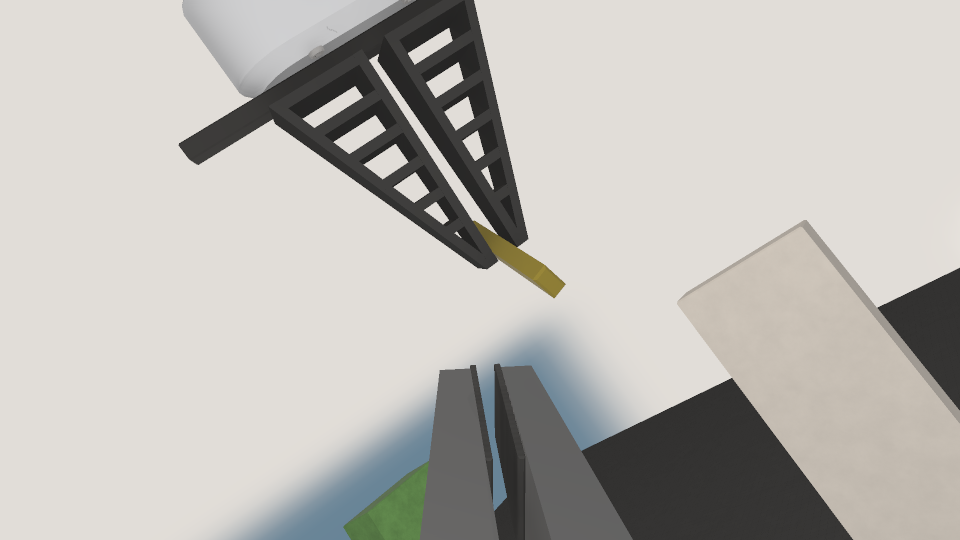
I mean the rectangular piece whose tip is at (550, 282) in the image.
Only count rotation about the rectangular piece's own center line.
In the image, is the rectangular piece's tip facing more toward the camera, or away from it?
toward
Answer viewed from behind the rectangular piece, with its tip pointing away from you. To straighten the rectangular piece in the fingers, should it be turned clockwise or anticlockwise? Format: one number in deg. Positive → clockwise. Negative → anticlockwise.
-18
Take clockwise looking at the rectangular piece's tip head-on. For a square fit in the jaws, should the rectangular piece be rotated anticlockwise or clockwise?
clockwise
